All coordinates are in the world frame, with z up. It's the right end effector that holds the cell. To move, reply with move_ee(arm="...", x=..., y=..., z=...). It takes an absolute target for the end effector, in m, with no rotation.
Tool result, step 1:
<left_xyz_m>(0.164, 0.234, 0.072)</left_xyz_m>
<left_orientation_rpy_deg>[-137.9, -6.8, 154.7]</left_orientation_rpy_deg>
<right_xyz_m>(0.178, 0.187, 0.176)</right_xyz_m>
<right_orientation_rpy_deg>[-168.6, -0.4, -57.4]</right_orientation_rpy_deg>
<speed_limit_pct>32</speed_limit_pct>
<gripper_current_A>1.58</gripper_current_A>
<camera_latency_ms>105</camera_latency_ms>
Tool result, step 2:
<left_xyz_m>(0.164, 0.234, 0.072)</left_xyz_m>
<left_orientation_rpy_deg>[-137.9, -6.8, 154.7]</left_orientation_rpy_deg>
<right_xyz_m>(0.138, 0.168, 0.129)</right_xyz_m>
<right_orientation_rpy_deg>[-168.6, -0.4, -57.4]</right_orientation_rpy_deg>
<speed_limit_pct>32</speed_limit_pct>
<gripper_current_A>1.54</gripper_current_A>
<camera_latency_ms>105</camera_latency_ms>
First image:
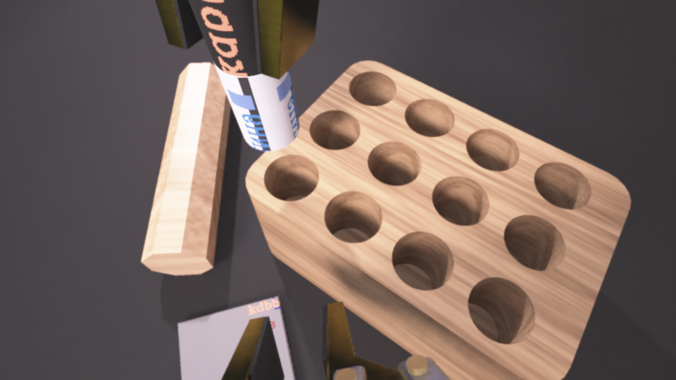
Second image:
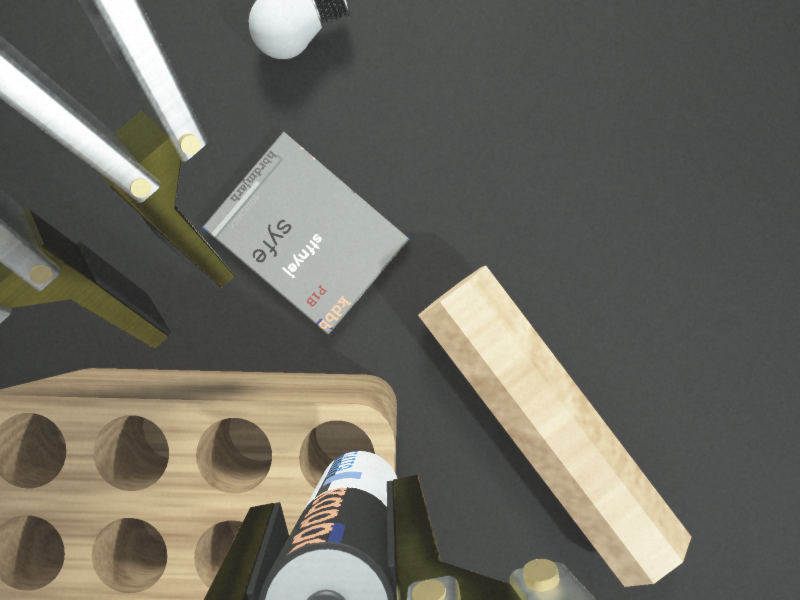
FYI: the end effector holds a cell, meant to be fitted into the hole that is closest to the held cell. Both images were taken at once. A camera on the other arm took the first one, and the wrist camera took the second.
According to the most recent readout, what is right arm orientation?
[-168.6, -0.4, -57.4]

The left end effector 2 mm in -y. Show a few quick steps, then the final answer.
Now at (0.164, 0.234, 0.072)
Move by (0.000, -0.002, 0.000)
x: 0.164 + 0.000 = 0.164
y: 0.234 - 0.002 = 0.232
z: 0.072 + 0.000 = 0.072
Answer: move_ee(arm="left", x=0.164, y=0.232, z=0.072)

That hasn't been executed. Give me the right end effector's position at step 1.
(0.178, 0.187, 0.176)

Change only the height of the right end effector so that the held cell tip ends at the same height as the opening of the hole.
move_ee(arm="right", x=0.138, y=0.168, z=0.106)
